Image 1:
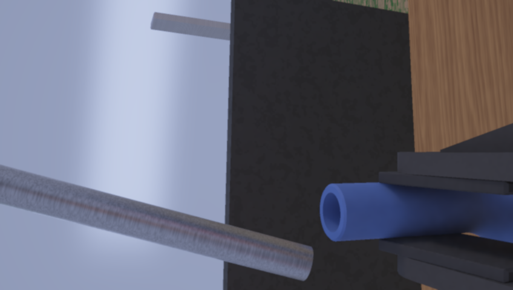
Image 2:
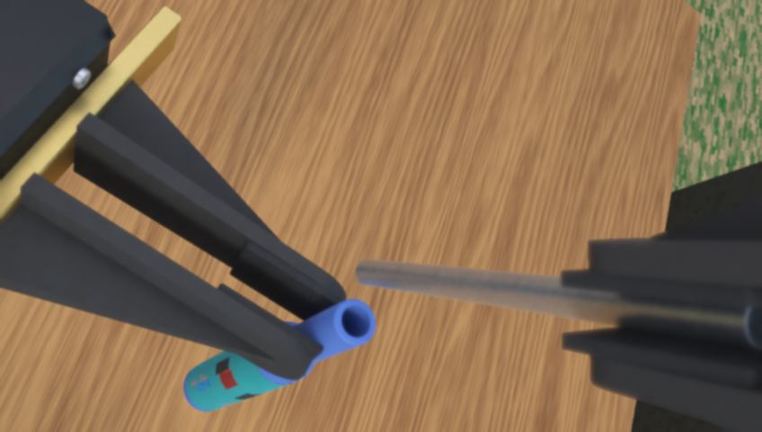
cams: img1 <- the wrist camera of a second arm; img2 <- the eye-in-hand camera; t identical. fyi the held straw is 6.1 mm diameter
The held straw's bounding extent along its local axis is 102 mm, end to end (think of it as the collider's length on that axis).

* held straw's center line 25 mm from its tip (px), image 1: (169, 228)
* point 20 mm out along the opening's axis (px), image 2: (399, 302)
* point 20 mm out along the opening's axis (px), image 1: (231, 216)
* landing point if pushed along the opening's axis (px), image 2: (352, 280)
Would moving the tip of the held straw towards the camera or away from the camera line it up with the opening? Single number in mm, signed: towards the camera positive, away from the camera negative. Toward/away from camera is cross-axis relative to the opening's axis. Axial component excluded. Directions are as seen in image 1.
-4.0
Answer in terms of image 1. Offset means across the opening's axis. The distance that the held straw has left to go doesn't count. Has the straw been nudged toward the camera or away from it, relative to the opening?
Toward it
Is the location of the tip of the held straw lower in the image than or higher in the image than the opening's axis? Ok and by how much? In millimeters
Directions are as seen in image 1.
9.0 mm lower
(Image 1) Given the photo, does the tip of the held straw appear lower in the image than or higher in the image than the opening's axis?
lower
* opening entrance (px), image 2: (355, 321)
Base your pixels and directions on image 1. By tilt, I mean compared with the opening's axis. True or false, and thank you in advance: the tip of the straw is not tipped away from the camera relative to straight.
True
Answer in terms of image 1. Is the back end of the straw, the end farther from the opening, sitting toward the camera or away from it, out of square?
Away from it
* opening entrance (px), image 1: (331, 212)
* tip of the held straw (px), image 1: (306, 263)
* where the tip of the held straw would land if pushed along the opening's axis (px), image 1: (345, 260)
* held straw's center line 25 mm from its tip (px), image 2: (422, 279)
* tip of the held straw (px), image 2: (367, 272)
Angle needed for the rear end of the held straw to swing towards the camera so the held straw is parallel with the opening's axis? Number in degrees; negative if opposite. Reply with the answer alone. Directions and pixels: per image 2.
-10
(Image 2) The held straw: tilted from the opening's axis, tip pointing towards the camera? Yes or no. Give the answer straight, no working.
no
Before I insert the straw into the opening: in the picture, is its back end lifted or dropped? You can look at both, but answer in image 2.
Dropped
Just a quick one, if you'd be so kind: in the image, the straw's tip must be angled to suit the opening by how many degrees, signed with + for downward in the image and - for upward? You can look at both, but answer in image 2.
+15°
